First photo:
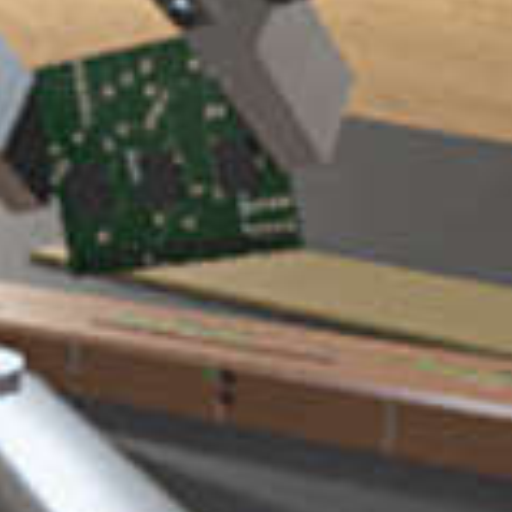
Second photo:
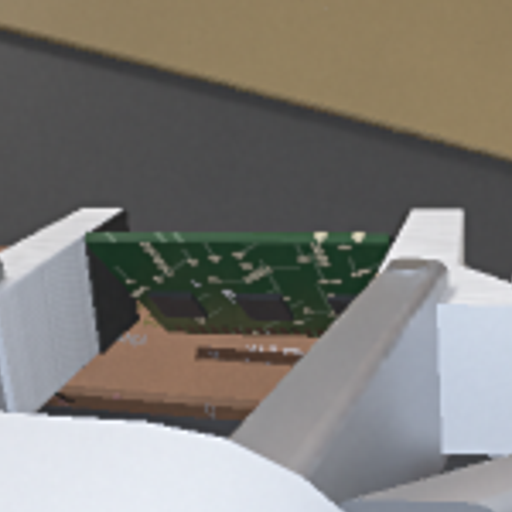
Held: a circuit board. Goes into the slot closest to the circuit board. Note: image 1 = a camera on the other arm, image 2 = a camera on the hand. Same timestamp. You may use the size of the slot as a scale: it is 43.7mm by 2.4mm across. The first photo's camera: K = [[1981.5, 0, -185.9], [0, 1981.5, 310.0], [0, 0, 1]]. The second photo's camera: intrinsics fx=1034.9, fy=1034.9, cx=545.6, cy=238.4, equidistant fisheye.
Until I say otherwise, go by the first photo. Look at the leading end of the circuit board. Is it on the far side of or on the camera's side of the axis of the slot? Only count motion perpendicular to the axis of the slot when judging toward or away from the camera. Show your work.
The first photo: leading end at (182, 265), slot at (207, 341)
The second photo: leading end at (291, 332), slot at (321, 361)
Let g be the gap along the axis, d the offset away from the first photo's camera, and s the offset to the right in the first photo
s ≈ -4.1 mm
In the first photo it looks 11.8 mm out along the axis: 0.97 g + 0.24 d = 11.8
In the second photo it looks 4.3 mm out along the axis: 0.32 g + 0.82 d + 0.48 s = 4.3
Solving: g = 11.4 mm, d = 3.2 mm
Answer: far side
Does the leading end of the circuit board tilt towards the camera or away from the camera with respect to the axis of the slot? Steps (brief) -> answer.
If it were straight, the circuit board would be seen about 78° from end-on
It's seen about 85° from end-on
Its top leans 85 - 78 = 7° away from the camera, so its leading end points towards the camera
Answer: towards
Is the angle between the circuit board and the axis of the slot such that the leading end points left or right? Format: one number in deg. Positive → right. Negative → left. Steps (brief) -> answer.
Leading end at (182, 265)
30 mm back along its center line: (148, 78)
If it were straight, that would be at (187, 75)
The difference has a component of 39.7 px left
At about 6.51 px/mm, that's 39.7 / 6.51 = 6.1 mm
Its top leans asin(6.1 / 30) = 12° that way, so its leading end points right
Answer: +12
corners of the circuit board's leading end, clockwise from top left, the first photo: (72, 279), (78, 278), (303, 249), (298, 251)
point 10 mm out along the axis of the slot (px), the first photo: (208, 278)
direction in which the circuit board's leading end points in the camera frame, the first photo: [0.19, 0.98, 0.07]
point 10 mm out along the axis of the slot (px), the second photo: (322, 342)
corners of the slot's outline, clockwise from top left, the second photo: (196, 346), (446, 362), (446, 375), (195, 359)
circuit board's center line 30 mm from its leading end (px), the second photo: (240, 254)
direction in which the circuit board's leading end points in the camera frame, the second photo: [0.01, 0.43, 0.90]
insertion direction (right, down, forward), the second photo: [-0.22, 0.42, 0.88]
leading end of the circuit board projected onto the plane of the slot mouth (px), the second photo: (291, 355)
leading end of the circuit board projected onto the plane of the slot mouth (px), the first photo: (181, 335)
